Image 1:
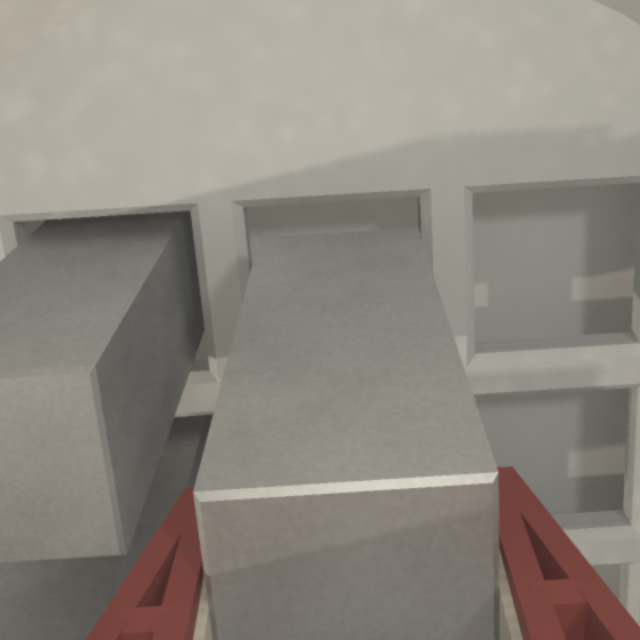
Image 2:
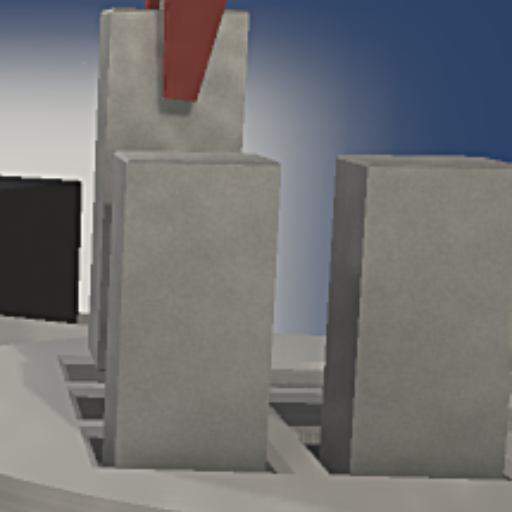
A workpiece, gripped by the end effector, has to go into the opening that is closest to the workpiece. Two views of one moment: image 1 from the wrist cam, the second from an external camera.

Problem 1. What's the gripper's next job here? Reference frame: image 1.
It's lined up and straight, so push it straight in.
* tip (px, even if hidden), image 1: (343, 304)
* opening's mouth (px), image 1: (337, 287)
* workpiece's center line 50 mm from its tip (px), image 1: (348, 447)
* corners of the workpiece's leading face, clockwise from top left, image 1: (263, 239), (413, 230), (418, 365), (276, 374)
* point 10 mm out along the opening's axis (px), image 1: (337, 307)
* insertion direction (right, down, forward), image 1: [-0.03, -0.30, 0.95]
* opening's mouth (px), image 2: (157, 405)
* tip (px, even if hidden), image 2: (156, 362)
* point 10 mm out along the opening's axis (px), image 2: (159, 362)
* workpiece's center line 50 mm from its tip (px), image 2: (166, 145)
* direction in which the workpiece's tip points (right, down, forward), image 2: [-0.01, 0.99, 0.15]
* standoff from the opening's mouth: 1.0 cm
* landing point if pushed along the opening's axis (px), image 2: (154, 404)
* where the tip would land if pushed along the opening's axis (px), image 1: (342, 285)
